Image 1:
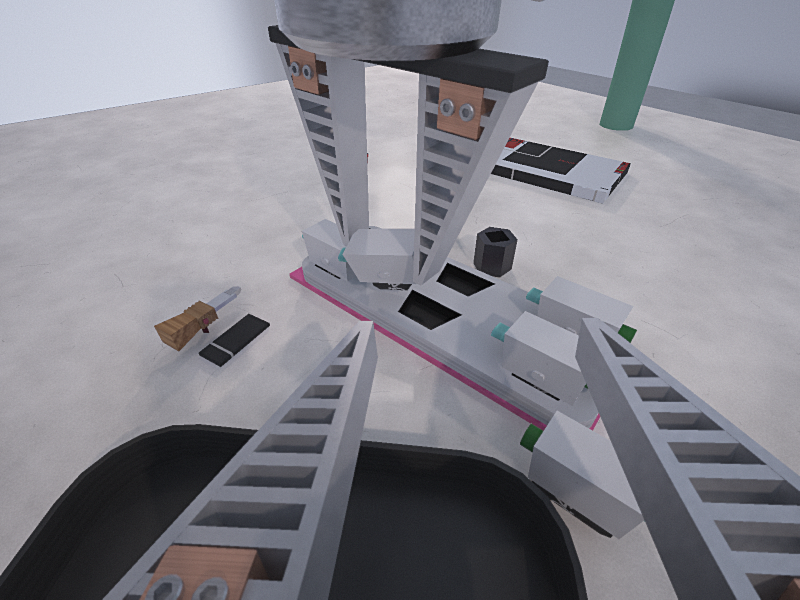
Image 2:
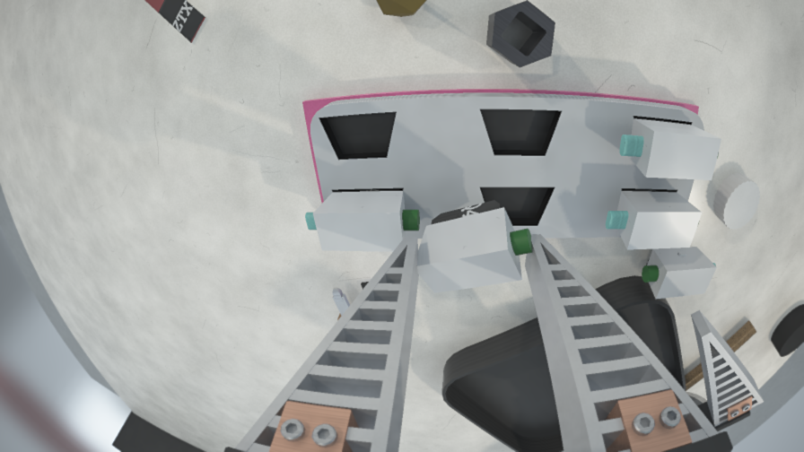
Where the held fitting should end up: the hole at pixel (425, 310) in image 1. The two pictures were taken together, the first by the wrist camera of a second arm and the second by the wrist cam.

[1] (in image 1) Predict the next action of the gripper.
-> Tilt the held fitting's rear end 14 degrees to the right and 9 degrees further from the camera, pivoting on its leading end. Turn it 22 degrees clockwise, as seen from its rear end. Move the held fitting 16.5 mm to the right and 13.8 mm nearer to the camera. Then guide it straight in.
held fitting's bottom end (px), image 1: (397, 280)
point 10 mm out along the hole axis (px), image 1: (426, 297)
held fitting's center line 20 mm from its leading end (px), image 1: (387, 255)
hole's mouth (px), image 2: (516, 207)
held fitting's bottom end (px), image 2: (473, 217)
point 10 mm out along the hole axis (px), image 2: (519, 217)
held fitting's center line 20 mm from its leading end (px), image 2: (469, 252)
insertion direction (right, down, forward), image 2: [0.12, -0.51, 0.85]
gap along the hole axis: 11.0 mm
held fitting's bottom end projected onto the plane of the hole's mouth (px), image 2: (472, 206)
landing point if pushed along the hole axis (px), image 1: (397, 295)
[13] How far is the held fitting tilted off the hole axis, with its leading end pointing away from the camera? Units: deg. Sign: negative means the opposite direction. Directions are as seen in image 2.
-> -14
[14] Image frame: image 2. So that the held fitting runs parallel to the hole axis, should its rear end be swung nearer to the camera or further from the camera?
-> nearer
